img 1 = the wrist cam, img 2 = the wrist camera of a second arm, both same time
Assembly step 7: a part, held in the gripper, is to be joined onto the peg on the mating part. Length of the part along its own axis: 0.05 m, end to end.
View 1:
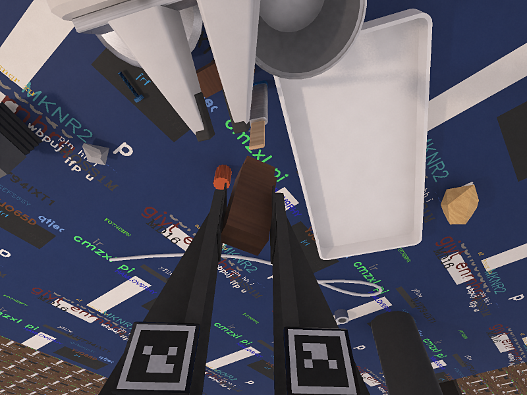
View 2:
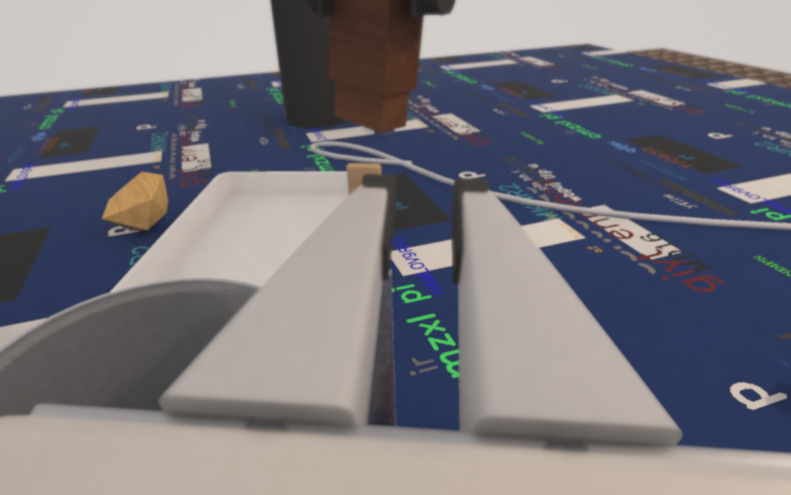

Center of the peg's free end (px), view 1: (256, 147)
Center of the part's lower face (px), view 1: (258, 167)
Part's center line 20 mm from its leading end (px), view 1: (252, 192)
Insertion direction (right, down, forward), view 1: [0.01, -0.63, 0.78]
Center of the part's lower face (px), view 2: (369, 121)
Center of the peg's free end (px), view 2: (363, 164)
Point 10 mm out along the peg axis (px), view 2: (361, 122)
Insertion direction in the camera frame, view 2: [0.02, 0.87, 0.49]
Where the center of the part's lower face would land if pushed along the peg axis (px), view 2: (371, 154)
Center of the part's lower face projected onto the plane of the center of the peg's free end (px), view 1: (258, 159)

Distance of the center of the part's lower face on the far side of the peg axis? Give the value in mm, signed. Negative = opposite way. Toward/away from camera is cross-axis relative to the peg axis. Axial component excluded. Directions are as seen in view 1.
7

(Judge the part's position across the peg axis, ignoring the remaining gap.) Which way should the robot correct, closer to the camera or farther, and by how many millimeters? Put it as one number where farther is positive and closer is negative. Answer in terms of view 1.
-7 mm

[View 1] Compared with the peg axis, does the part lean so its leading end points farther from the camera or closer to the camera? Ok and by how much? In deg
2° closer

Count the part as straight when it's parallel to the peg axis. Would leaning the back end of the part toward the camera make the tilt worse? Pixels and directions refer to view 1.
No

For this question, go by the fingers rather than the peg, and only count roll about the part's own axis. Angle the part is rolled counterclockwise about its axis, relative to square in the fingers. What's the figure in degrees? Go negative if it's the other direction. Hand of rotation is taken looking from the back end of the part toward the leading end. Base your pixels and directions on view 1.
-20

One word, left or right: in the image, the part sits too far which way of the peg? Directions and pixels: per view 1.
right

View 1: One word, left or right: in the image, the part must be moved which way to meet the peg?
left

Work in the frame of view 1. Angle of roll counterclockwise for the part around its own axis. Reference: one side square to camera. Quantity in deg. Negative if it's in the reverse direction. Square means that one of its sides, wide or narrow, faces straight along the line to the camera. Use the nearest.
-13

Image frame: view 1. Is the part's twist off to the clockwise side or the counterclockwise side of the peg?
clockwise

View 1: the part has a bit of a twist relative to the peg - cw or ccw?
cw
